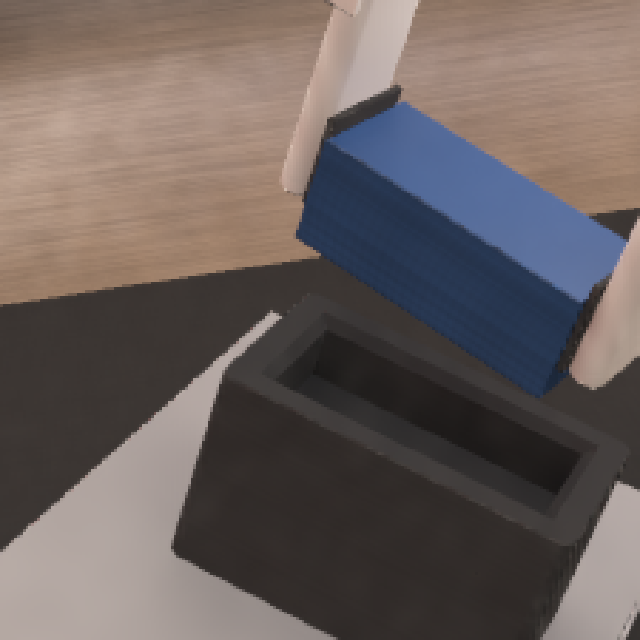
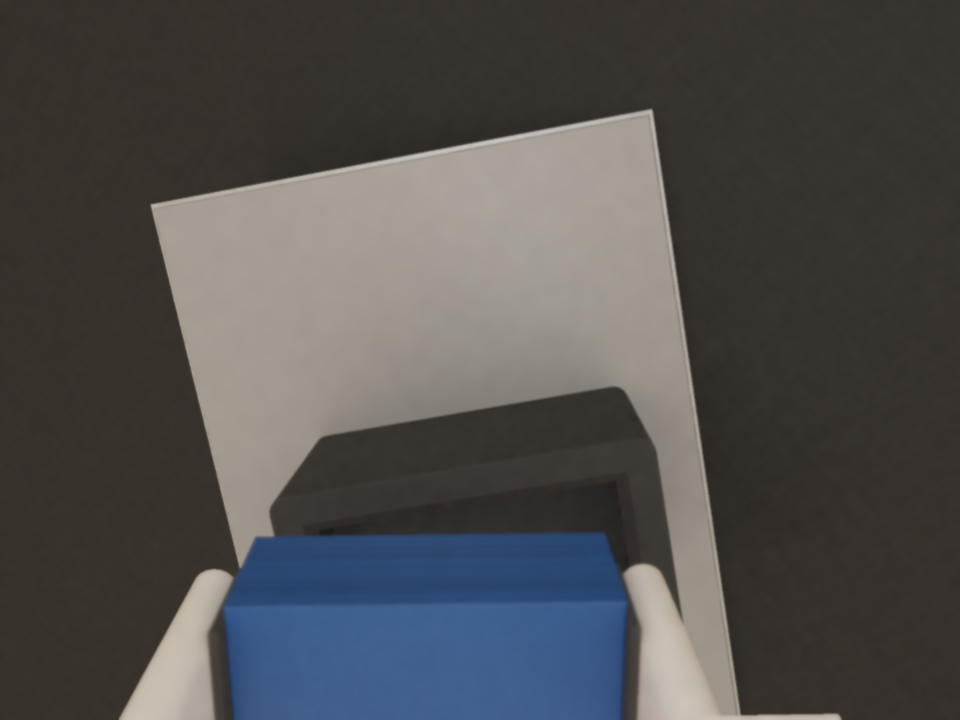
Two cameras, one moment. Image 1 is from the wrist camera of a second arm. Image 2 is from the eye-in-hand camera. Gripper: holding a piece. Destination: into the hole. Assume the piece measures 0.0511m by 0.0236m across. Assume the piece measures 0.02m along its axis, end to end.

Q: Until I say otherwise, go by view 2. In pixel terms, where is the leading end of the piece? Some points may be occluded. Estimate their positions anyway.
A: [431, 605]

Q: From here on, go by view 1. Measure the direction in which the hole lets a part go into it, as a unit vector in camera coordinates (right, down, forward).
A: [-0.29, 0.79, 0.54]

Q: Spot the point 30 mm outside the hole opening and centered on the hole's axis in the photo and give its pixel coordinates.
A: [489, 265]

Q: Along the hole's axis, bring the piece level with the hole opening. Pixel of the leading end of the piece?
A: [415, 385]

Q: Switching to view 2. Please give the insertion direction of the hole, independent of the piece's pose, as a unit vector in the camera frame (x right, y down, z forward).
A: [0.03, -0.19, 0.98]

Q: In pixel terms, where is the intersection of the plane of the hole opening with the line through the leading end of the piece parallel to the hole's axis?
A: [441, 554]

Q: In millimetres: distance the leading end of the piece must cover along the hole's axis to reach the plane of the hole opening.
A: 19.6 mm

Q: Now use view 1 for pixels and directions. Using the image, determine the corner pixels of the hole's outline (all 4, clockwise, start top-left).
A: [274, 374], [330, 320], [586, 445], [546, 508]

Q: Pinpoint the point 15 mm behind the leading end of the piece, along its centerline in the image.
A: [478, 222]

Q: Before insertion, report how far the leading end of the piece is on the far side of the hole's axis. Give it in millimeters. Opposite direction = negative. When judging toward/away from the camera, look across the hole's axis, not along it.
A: +5.9

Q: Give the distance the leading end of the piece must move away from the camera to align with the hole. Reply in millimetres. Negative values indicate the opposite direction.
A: -5.9

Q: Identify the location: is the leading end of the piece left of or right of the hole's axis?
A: left

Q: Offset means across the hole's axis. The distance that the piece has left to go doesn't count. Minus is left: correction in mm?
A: 4.5 mm

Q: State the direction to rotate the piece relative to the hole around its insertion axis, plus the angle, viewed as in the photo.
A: counterclockwise, 10°

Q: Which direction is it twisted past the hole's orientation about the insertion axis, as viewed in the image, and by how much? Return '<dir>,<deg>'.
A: clockwise,10

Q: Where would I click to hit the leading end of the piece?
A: [449, 293]

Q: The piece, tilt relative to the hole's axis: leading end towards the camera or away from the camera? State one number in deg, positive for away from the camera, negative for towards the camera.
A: +5

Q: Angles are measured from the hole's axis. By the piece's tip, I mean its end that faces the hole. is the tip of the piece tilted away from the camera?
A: yes

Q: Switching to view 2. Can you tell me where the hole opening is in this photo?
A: [478, 576]

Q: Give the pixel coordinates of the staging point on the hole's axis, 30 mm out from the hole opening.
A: [471, 665]

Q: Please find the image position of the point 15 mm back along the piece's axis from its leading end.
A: [428, 663]

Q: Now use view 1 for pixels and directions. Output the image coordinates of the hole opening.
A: [433, 410]
